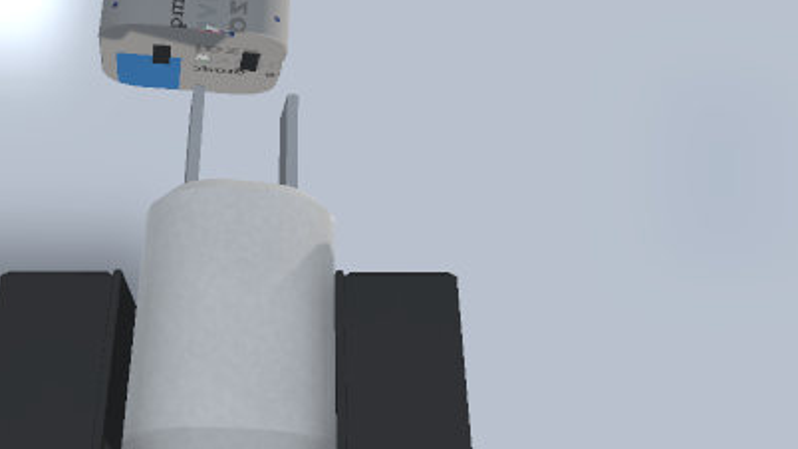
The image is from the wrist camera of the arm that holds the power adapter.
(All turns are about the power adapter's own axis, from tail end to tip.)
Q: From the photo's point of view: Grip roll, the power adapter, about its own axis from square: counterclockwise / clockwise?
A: Clockwise
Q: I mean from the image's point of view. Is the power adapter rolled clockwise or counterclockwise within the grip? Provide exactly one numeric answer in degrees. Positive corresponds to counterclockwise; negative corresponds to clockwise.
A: -11
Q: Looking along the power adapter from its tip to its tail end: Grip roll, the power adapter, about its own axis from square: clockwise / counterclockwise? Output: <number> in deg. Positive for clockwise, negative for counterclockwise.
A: -11
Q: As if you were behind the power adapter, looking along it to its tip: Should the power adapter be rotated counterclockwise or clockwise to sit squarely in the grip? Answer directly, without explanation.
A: Counterclockwise
